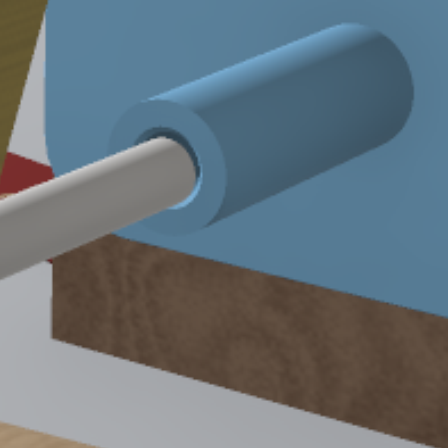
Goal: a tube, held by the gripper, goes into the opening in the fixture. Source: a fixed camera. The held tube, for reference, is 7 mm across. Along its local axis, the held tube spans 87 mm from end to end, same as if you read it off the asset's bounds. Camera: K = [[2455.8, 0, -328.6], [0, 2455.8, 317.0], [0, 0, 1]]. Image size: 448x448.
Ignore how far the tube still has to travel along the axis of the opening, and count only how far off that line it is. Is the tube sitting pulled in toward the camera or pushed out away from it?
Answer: Pulled in toward the camera, 1.3 mm.

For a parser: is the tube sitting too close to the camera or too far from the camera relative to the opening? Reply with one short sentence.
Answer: It is too close to the camera.

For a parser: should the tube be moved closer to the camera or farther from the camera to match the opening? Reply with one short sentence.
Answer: It should be moved farther from the camera.
